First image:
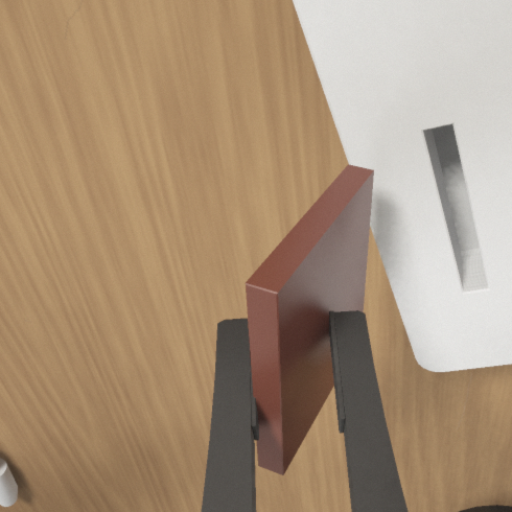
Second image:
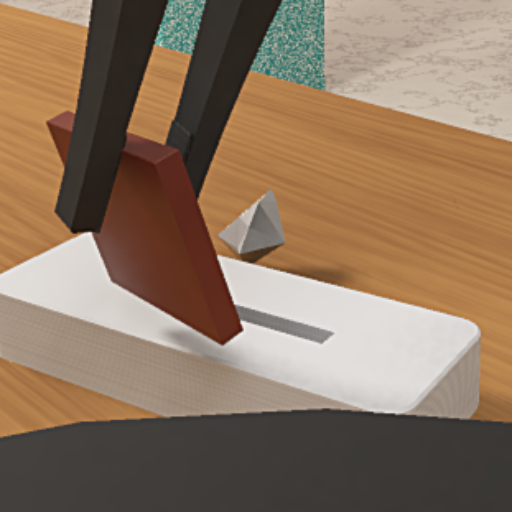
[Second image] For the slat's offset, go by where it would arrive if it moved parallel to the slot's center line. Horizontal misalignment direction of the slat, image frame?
left

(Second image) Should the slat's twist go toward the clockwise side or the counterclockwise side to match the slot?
counterclockwise

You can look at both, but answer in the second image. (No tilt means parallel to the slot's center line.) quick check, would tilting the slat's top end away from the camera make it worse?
no

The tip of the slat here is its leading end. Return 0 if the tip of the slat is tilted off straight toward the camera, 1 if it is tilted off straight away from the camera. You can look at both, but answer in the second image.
1

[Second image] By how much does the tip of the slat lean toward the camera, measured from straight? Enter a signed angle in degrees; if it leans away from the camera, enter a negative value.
-6°

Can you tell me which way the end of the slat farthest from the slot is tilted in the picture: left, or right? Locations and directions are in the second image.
Left

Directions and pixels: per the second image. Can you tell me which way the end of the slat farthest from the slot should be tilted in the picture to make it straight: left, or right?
Right

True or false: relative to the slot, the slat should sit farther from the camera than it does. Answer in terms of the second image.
True

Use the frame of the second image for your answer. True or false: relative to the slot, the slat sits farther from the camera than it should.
False
